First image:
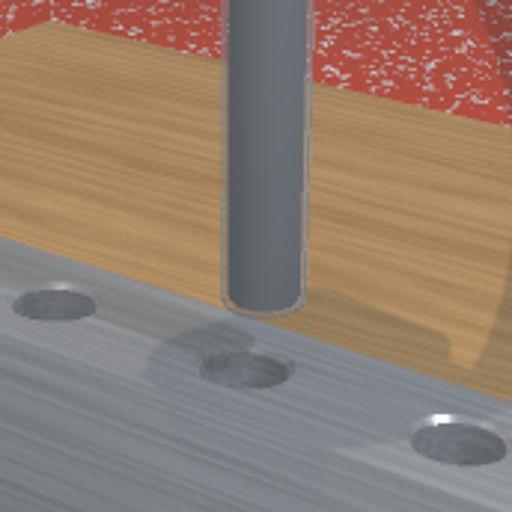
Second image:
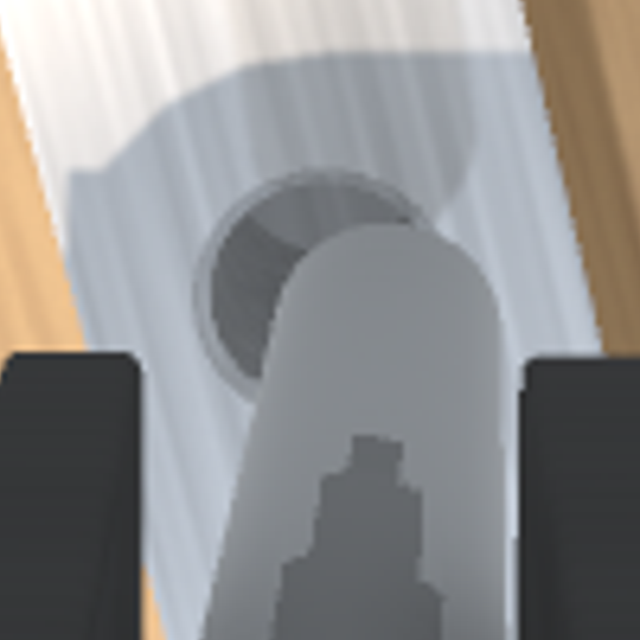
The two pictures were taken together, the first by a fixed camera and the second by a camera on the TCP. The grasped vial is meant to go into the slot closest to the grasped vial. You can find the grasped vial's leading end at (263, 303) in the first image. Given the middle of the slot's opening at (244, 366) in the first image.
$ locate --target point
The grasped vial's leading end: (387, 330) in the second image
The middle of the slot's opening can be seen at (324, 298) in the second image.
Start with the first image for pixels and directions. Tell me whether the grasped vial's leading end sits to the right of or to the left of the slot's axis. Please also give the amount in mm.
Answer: 2.3 mm right
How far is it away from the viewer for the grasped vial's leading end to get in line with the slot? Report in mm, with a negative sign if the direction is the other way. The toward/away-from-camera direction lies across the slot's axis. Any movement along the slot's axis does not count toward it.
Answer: -2.7
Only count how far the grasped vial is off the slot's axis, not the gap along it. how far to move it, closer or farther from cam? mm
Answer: closer, 2.7 mm
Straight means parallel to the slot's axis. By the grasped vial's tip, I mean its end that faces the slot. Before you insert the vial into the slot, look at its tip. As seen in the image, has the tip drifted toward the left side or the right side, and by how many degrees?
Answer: The right side, 2 degrees
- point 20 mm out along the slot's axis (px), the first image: (251, 240)
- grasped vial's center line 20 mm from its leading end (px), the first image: (265, 175)
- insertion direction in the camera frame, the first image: [-0.04, 0.88, 0.48]
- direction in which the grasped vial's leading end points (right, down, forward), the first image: [0.01, 0.87, 0.49]
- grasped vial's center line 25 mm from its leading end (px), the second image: (375, 444)
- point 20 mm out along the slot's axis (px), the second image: (323, 389)
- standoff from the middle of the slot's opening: 9.1 mm
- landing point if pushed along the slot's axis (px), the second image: (386, 291)
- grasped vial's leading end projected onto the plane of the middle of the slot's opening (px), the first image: (260, 358)
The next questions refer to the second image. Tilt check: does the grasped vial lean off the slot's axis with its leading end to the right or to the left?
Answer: right
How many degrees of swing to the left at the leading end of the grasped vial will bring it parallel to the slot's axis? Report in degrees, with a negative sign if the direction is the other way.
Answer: 2
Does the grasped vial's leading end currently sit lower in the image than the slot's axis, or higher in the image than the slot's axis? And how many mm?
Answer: 0.4 mm higher
